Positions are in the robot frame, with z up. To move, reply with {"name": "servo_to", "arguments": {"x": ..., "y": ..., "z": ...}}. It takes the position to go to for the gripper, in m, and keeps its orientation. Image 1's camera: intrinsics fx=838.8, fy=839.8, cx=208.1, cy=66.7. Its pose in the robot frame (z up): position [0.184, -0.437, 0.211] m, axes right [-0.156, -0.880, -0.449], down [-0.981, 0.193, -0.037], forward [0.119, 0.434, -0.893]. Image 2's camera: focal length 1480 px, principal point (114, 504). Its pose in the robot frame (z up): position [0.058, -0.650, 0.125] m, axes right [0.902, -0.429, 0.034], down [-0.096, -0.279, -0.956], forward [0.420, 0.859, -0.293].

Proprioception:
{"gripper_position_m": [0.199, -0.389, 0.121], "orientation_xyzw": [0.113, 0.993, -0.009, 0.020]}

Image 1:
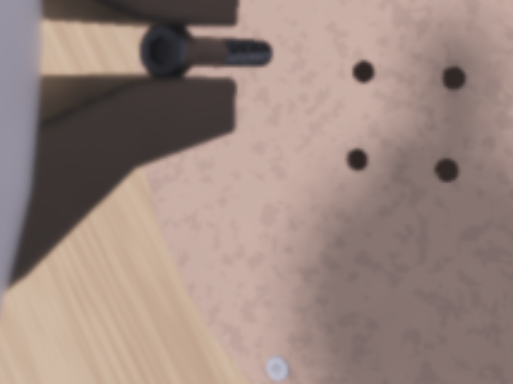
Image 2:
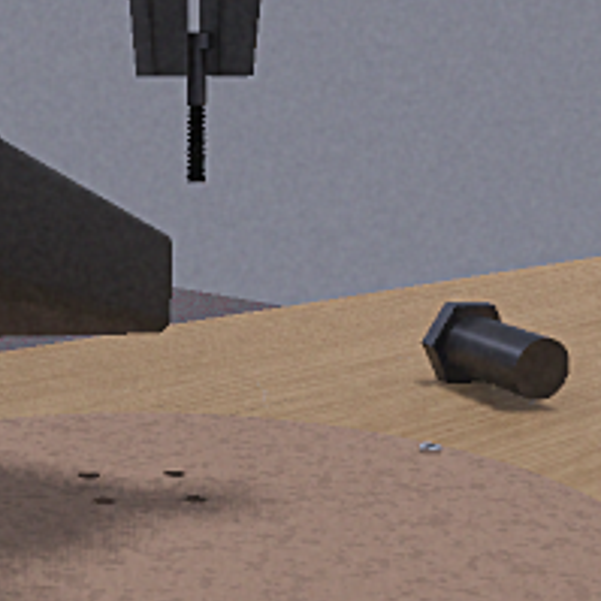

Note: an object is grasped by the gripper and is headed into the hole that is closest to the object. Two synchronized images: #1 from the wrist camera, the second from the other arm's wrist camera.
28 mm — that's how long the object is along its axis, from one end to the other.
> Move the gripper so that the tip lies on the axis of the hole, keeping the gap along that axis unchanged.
{"name": "servo_to", "arguments": {"x": 0.199, "y": -0.386, "z": 0.121}}
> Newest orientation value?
[0.113, 0.993, -0.009, 0.020]
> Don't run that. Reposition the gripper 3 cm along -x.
{"name": "servo_to", "arguments": {"x": 0.169, "y": -0.389, "z": 0.121}}
